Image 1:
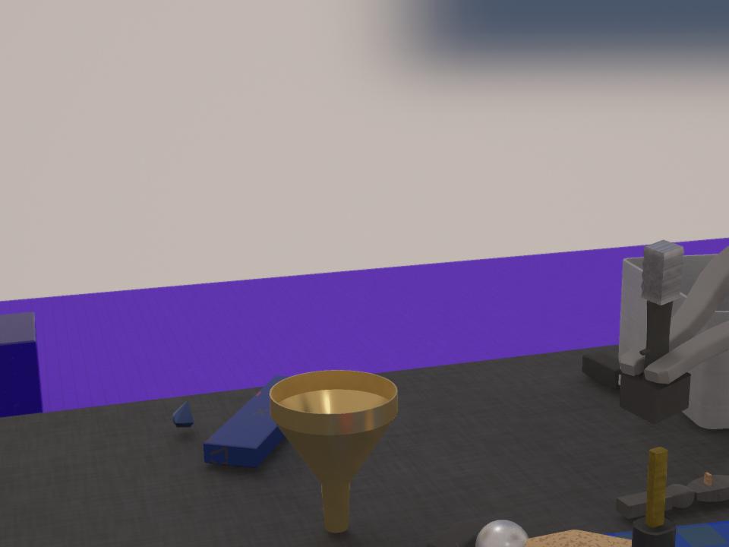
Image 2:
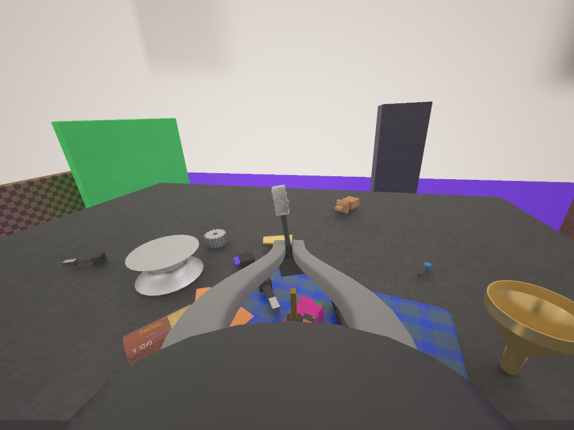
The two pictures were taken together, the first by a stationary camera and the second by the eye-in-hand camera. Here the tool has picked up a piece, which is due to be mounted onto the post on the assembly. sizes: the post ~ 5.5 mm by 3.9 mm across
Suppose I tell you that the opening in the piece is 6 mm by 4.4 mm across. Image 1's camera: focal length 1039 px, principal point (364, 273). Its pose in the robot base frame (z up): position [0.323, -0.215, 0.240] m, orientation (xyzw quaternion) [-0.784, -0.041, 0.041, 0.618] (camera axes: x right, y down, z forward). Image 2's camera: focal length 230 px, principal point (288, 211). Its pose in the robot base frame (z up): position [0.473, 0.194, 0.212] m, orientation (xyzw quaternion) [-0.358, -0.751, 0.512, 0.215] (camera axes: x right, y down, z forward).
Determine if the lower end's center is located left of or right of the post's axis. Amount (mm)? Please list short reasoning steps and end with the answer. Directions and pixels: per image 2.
Lower end at (292, 268), post at (293, 290)
Gap along the axis ≈ 15.6 mm
Pushed straight on, it lands at (293, 287)
Its miss has a component of 0.6 px right
Scale that way ≈ 1.46 px/mm
Offset = 0.6 / 1.46 = 0.4 mm
=> right, 0.4 mm

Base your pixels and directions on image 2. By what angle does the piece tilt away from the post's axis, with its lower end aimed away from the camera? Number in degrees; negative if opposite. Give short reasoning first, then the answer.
Lower end at (292, 268)
50 mm back along its center line: (279, 196)
If it were straight, that would be at (289, 198)
The difference has a component of 3.6 px farther from the camera
At about 0.54 px/mm, that's 3.6 / 0.54 = 6.7 mm
Its back end leans asin(6.7 / 50) = 8° that way, so its lower end points closer to the camera
=> -8

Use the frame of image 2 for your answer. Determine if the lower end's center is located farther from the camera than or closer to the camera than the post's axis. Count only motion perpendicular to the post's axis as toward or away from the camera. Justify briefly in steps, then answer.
Image 2: lower end at (292, 268), post at (293, 290)
Image 1: lower end at (653, 407), post at (658, 450)
Let g be the gap along the axis, d the offset away from image 2's camera, and s the offset to the right in image 2
s ≈ 0.4 mm
In image 2 it looks 13.8 mm out along the axis: 0.75 g + 0.66 d = 13.8
In image 1 it looks 13.6 mm out along the axis: 0.92 g - 0.3 d + 0.24 s = 13.6
Solving: g = 15.7 mm, d = 3.1 mm
=> farther

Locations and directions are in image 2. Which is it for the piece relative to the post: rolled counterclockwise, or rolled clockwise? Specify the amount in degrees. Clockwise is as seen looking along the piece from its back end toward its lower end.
counterclockwise, 5°

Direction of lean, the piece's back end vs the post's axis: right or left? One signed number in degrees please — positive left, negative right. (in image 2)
+7

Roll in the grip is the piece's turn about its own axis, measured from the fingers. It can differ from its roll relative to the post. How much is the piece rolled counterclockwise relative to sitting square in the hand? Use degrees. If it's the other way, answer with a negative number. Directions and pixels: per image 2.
-1
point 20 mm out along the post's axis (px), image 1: (661, 392)
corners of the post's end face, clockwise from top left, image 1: (648, 449), (660, 446), (669, 450), (656, 454)
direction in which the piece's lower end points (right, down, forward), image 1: [0.06, 0.92, 0.40]
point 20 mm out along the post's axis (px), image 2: (291, 266)
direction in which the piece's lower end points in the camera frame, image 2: [0.16, 0.95, 0.25]
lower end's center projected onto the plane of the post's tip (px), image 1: (651, 452)

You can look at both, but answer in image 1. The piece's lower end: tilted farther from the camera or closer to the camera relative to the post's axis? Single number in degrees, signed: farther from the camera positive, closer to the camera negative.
+10

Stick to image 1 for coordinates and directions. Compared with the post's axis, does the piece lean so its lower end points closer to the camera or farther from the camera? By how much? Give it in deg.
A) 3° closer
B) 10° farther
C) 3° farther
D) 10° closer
B

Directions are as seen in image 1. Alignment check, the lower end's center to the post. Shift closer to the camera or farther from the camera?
farther
